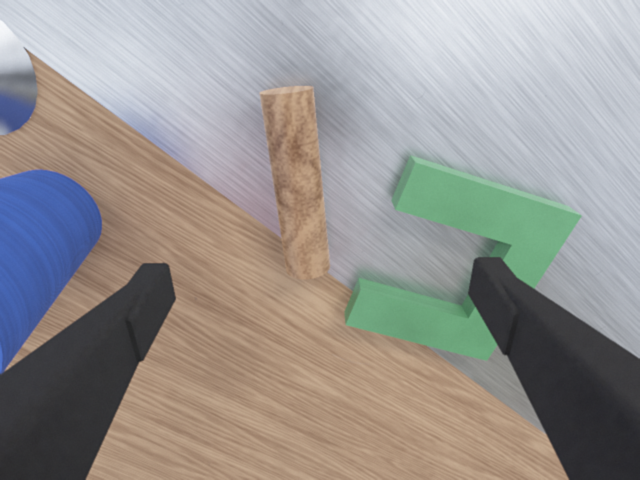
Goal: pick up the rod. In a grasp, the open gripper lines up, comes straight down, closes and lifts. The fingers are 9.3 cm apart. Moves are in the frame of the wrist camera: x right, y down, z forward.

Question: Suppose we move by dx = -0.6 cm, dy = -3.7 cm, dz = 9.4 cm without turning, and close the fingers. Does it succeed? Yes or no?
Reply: No

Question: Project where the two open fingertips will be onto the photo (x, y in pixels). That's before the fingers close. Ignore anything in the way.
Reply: (224, 196) and (396, 193)

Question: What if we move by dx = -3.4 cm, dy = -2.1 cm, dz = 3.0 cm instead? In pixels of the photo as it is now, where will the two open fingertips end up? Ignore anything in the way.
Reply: (113, 220) and (353, 215)

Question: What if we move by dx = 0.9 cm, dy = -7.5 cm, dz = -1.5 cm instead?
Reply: (185, 15) and (522, 8)

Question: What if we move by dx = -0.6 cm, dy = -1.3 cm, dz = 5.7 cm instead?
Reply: (205, 240) and (411, 236)

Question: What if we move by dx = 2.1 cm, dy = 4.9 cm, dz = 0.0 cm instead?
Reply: (239, 436) and (536, 431)
